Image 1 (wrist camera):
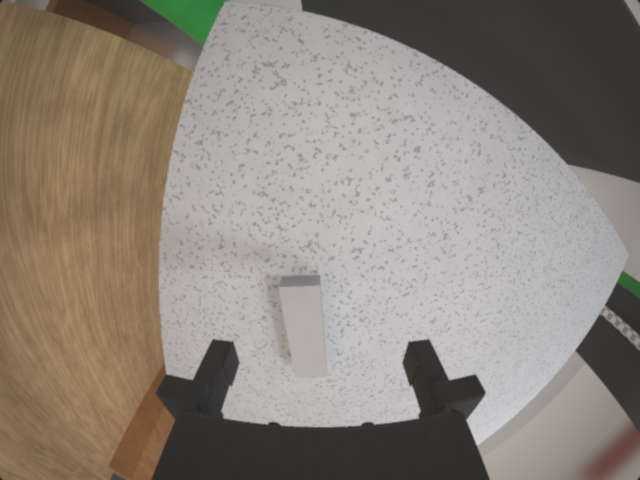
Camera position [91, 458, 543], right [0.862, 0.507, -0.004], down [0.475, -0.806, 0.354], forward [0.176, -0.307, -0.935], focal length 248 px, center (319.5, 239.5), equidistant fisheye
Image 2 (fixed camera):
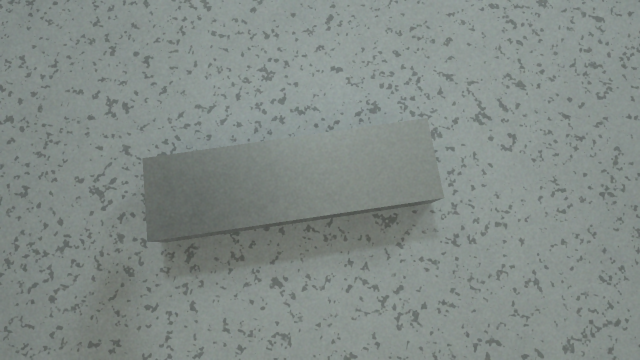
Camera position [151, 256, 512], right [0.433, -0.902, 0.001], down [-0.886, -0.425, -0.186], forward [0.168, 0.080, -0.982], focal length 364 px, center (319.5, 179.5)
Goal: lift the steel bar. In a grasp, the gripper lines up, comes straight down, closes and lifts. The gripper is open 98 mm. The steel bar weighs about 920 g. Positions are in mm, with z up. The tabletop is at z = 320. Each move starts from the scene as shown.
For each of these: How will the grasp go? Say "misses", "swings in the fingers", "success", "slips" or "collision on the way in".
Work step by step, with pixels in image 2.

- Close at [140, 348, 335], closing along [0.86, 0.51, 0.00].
Open fingertips: [141, 94] and [140, 291]
Their height above the table: 15 mm
Way in: clear.
The fingers overlap it by 6 mm from their tips.
Width at the pads: 40 mm
Once gripped, the pads press on it head-on.
Weight: about 920 g
Center of mass: [293, 181], 69 mm horizontally from the middle of where it's gripped
That's more twist than the pads can resist.
Answer: swings in the fingers

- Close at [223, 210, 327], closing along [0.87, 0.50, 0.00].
Open fingertips: [446, 74] and [474, 256]
Their height above the table: 7 mm
Way in: clear.
Between the pads: nothing. They close 6 mm to the side of it.
Answer: misses
